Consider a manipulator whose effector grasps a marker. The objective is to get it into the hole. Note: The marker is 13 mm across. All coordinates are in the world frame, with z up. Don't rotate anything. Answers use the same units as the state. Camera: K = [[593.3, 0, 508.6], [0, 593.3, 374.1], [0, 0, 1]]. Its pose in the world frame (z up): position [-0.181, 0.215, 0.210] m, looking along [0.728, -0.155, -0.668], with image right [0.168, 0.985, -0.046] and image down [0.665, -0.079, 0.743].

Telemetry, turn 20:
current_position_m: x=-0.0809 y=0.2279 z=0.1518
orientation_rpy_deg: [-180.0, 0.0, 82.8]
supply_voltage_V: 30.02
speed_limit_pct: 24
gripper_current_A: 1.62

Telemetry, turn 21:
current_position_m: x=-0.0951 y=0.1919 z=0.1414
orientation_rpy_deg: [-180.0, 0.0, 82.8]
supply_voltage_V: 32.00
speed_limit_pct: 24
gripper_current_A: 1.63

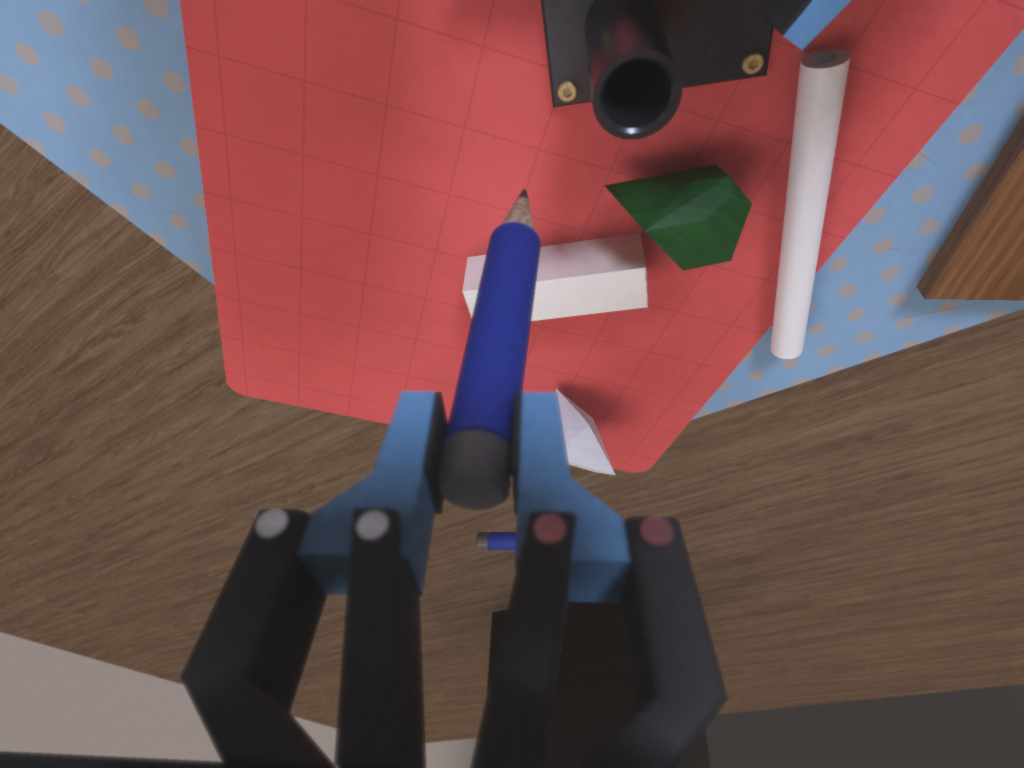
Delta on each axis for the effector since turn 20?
x=-0.0142 y=-0.0360 z=-0.0104

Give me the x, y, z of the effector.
x=-0.0951 y=0.1919 z=0.1414

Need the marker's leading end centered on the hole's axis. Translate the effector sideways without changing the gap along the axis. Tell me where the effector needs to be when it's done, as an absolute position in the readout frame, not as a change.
x=-0.1138 y=0.2235 z=0.1414

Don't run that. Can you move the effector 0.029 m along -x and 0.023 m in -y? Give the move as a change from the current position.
x=-0.0290 y=-0.0230 z=0.0000
